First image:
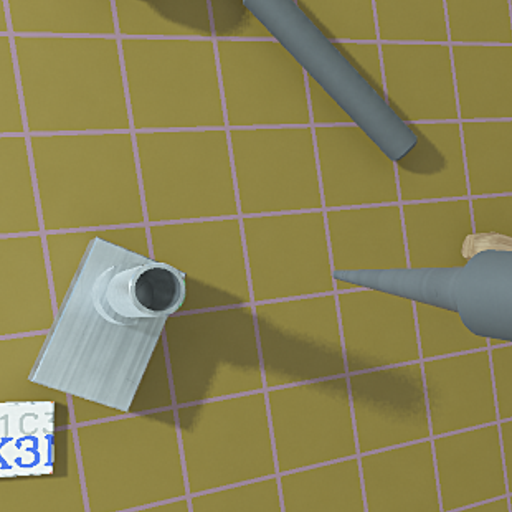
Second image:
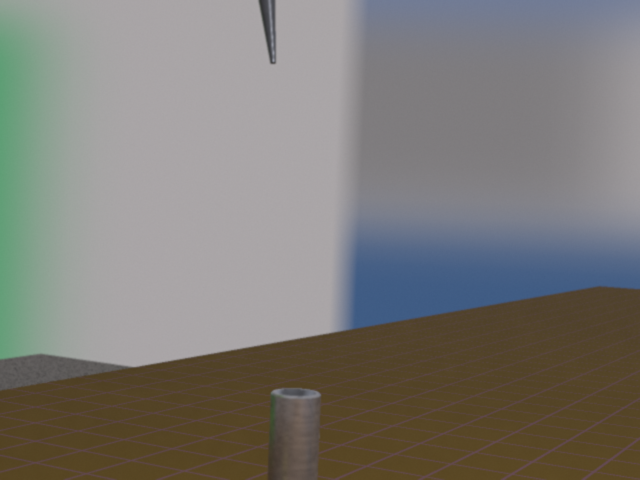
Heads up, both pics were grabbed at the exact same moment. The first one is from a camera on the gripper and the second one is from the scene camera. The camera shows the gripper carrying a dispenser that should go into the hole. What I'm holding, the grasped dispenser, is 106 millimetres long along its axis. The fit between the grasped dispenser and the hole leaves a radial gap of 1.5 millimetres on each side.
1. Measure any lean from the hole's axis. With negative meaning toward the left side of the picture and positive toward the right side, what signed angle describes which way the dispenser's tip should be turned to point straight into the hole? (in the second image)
-8°
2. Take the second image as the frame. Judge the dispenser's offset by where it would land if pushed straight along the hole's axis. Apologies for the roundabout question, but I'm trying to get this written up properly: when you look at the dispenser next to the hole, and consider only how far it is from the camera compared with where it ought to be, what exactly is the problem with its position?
It's too far from the camera
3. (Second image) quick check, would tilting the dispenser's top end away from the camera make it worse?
yes
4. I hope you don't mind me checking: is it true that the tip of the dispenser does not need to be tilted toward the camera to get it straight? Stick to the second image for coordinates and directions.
Yes
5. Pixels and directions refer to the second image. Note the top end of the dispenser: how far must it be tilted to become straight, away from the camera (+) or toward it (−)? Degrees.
-15°
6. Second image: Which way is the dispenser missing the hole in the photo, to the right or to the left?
It's missing it to the left.
